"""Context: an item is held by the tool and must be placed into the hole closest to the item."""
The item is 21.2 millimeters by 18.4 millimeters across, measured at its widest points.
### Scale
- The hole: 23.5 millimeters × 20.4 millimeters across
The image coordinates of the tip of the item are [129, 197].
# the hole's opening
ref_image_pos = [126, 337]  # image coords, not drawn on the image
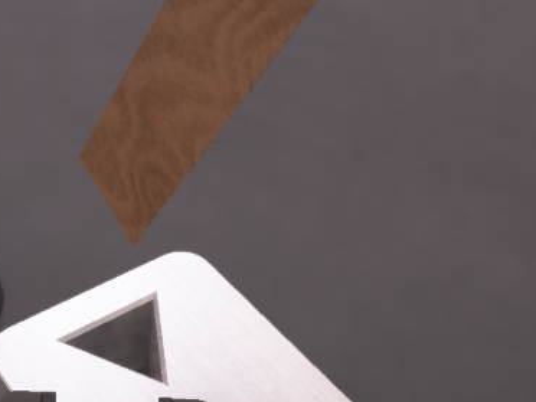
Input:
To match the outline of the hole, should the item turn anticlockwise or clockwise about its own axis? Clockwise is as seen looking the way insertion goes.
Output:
Anticlockwise

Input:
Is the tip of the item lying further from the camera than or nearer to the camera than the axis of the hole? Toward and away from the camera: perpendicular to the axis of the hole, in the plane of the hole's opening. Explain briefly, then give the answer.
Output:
Tip at [129, 197], hole at [126, 337]
Gap along the axis ≈ 31.4 mm
Pushed straight in, it lands at [127, 308]
Its miss has a component of 28.6 px further from the camera
Scale that way ≈ 3.44 px/mm
Offset = 28.6 / 3.44 = 8.3 mm
Answer: Further

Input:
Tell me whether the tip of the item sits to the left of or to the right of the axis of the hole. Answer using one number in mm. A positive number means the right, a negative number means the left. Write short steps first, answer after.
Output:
Tip at [129, 197], hole at [126, 337]
Gap along the axis ≈ 31.4 mm
Pushed straight in, it lands at [127, 308]
Its miss has a component of 0.1 px to the right
Scale that way ≈ 4.55 px/mm
Offset = 0.1 / 4.55 = 0.0 mm
Answer: 0.0

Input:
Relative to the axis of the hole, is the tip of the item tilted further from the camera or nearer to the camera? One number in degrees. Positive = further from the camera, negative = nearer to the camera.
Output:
6
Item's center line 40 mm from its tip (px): [246, 24]
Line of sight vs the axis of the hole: 40°
